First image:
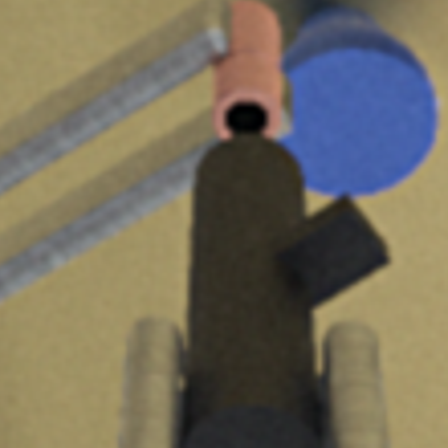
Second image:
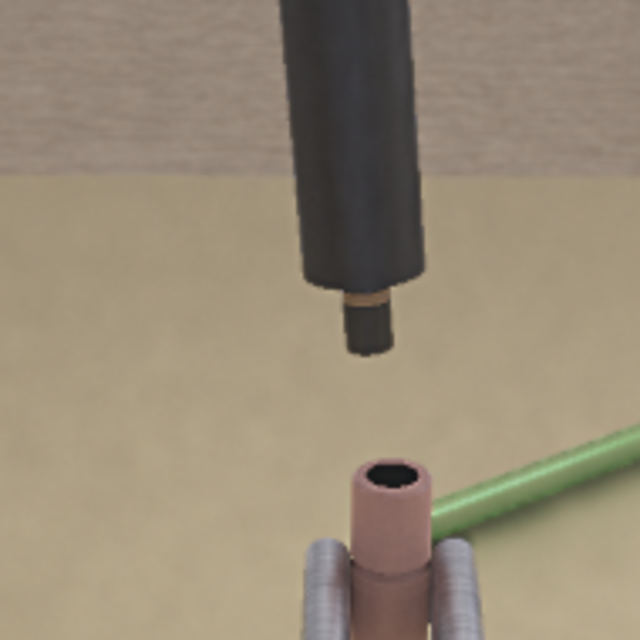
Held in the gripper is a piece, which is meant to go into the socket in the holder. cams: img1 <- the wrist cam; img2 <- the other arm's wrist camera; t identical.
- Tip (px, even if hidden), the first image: (248, 153)
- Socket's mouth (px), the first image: (246, 119)
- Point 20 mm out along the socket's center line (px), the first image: (247, 212)
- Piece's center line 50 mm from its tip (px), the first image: (251, 401)
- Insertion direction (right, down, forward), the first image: [0.03, -0.47, 0.88]
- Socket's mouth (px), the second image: (392, 475)
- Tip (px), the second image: (369, 347)
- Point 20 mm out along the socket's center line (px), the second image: (395, 285)
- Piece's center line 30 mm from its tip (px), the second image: (346, 35)
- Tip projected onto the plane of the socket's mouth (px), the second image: (368, 465)
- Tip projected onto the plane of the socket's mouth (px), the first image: (248, 96)
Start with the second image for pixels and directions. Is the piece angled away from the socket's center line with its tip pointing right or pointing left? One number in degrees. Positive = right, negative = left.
5
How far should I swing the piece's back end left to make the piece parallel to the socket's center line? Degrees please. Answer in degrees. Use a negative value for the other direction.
-5
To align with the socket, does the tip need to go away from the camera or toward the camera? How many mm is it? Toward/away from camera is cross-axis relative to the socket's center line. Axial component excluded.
Toward, 1.8 mm
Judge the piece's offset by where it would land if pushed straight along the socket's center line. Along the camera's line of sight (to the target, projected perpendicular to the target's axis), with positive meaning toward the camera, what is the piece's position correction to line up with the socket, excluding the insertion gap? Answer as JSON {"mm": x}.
{"mm": 1.8}
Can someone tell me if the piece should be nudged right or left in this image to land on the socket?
It should be nudged right.
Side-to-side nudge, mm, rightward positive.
2.4 mm
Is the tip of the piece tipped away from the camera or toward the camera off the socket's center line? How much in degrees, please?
Toward, 3 deg
